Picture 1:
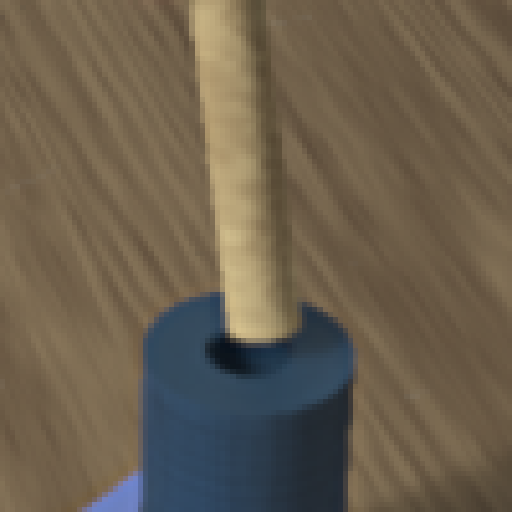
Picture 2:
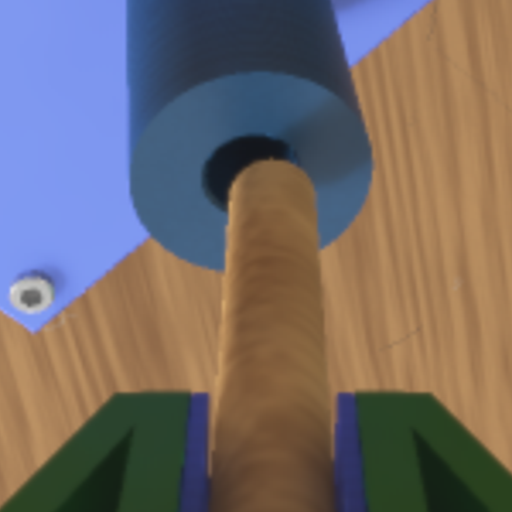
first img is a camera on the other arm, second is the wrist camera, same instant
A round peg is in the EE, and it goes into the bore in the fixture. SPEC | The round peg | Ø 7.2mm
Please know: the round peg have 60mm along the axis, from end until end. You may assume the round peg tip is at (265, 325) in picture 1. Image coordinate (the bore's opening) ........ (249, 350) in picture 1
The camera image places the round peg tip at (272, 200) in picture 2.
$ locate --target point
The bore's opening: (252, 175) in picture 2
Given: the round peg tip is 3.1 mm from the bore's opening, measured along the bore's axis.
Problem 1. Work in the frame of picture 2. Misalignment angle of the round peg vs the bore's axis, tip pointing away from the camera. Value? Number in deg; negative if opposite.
+14
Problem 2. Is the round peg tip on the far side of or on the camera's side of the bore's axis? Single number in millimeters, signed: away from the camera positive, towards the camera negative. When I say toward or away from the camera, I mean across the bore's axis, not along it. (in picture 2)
+0.4
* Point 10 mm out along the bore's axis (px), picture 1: (252, 267)
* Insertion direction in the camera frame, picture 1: [0.04, 0.87, 0.48]
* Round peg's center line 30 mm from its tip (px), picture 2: (272, 411)
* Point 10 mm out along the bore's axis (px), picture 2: (263, 255)
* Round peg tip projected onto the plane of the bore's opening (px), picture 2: (268, 176)
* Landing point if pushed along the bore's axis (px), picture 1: (263, 351)
